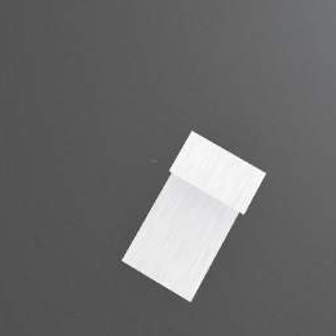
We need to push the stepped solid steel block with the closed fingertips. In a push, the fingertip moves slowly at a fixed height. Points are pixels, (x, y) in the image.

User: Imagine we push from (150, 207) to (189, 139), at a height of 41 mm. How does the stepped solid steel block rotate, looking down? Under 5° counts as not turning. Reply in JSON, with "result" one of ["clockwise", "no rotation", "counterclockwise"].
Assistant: {"result": "clockwise"}
